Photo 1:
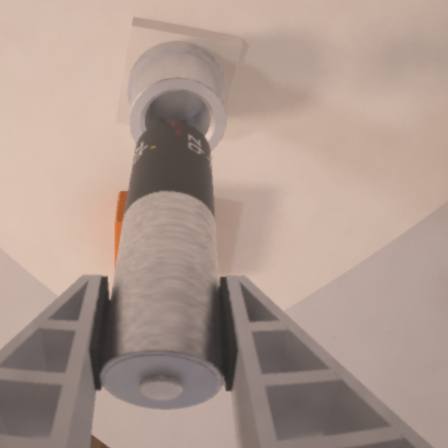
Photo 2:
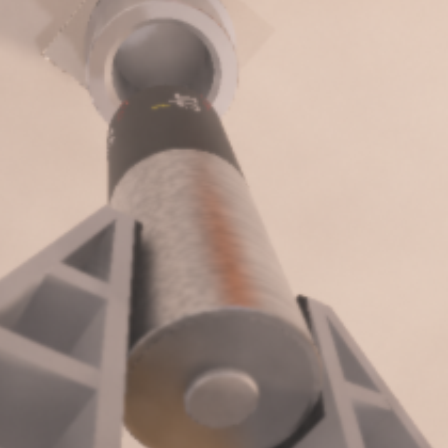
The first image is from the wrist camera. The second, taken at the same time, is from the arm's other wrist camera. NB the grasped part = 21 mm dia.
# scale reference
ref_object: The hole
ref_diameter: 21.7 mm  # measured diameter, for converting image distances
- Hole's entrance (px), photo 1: [177, 123]
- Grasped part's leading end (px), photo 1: [172, 153]
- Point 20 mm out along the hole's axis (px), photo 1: [179, 156]
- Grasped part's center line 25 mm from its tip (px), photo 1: [169, 213]
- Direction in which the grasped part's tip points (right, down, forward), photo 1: [0.03, -0.56, 0.83]
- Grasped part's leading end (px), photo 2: [165, 139]
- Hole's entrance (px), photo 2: [163, 75]
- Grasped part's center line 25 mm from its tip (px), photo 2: [178, 200]
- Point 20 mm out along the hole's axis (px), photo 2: [166, 106]
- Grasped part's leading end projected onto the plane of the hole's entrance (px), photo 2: [161, 96]
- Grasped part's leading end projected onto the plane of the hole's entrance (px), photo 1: [172, 111]
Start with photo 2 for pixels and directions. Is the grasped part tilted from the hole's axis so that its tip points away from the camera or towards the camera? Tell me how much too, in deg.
0 degrees
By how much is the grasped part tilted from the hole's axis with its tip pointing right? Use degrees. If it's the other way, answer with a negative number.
-2
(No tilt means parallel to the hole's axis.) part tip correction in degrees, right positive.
2
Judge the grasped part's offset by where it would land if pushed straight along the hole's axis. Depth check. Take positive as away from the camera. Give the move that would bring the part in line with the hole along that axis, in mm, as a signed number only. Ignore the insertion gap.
-5
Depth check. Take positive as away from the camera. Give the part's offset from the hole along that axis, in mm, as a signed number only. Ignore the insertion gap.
+5
